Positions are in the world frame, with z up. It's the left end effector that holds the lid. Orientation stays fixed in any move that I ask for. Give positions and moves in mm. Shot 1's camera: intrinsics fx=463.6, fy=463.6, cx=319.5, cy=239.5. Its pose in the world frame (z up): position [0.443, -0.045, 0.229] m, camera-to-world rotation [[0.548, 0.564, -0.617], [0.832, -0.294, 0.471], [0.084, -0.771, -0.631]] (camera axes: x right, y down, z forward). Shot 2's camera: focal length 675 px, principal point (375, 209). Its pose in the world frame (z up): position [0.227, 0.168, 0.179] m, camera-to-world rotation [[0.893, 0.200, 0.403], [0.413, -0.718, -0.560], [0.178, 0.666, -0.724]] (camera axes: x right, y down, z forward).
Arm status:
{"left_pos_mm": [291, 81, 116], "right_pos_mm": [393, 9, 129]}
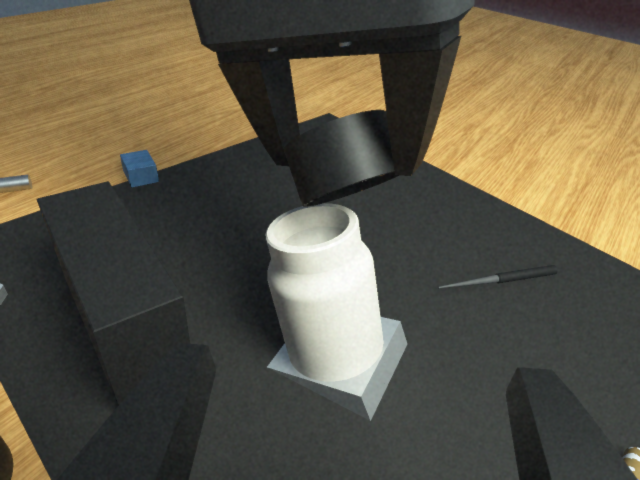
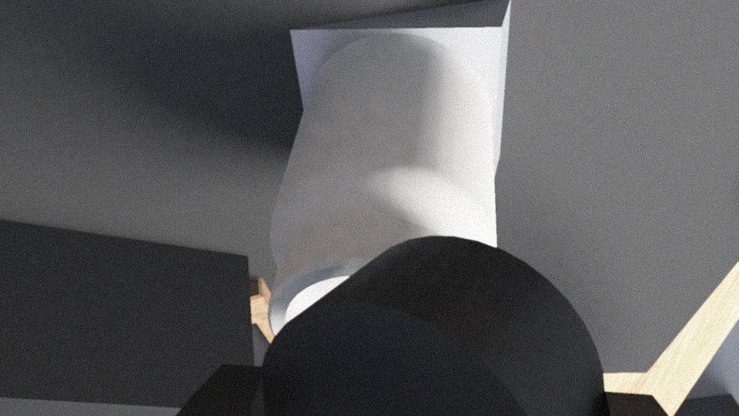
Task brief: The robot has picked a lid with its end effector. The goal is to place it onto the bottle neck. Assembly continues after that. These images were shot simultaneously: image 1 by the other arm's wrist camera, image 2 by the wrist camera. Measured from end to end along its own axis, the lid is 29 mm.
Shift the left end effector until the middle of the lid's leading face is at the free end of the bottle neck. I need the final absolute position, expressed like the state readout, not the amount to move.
[283, 63, 95]
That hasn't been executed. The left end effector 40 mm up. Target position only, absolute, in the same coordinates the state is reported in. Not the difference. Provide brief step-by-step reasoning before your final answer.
Now at [291, 81, 116]
Move by [0, 0, 40]
x: 291 + 0 = 291
y: 81 + 0 = 81
z: 116 + 40 = 156
Final answer: [291, 81, 156]
